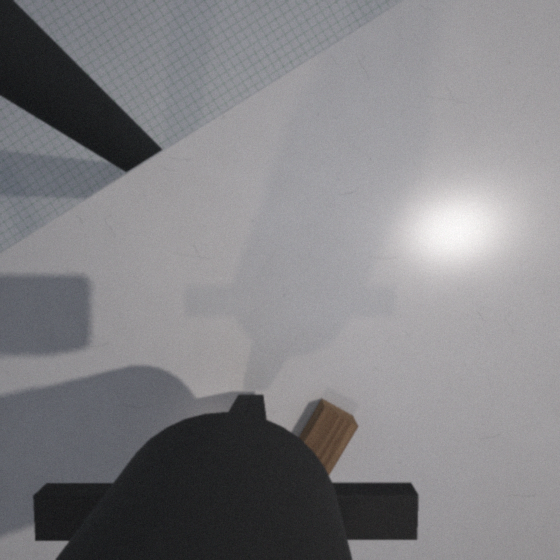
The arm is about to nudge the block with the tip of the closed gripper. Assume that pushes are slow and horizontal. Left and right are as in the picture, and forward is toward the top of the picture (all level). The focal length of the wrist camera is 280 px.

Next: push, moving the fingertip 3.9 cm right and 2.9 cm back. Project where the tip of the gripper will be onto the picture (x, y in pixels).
(316, 446)

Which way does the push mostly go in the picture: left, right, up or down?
right

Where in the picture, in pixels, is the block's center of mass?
(323, 438)

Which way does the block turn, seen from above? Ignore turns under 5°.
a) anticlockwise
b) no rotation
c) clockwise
a
